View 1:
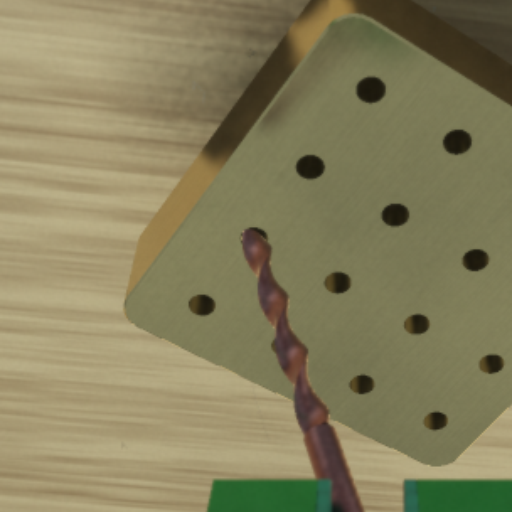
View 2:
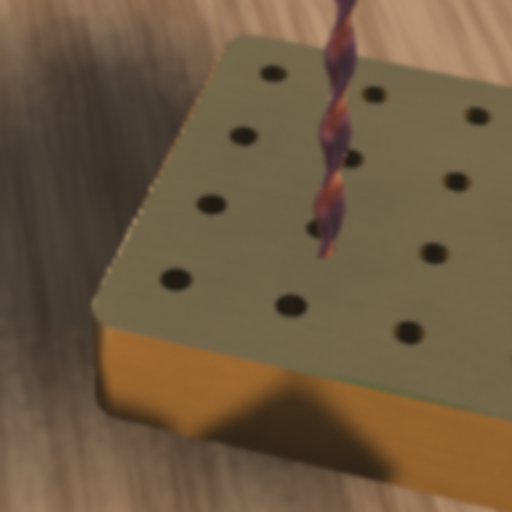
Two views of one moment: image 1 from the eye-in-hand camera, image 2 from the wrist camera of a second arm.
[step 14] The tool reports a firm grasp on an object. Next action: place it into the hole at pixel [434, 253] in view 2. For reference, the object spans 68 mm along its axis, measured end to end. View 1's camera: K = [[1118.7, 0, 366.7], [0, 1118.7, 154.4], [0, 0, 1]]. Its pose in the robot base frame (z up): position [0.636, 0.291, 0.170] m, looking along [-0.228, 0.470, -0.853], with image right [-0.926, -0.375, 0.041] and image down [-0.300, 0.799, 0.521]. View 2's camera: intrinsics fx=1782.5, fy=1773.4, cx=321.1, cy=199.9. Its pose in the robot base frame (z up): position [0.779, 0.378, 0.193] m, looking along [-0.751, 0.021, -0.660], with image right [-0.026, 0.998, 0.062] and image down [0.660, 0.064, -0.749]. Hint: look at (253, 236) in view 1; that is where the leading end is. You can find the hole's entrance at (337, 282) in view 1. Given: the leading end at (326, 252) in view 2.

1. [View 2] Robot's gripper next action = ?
Tilt the object's rear end 16° nearer to the camera, pivoting on its leading end. Move the object 14.6 mm to the right and 21.2 mm further from the camera. Then push it straight in.
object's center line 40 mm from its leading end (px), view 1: (324, 449)
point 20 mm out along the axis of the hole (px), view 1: (340, 362)
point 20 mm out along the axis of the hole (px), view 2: (449, 147)
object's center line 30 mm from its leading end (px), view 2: (342, 35)
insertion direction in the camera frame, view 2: [-0.06, 0.75, 0.66]
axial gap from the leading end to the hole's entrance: 17.5 mm
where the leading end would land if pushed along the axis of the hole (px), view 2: (318, 345)
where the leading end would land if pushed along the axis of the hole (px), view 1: (258, 172)
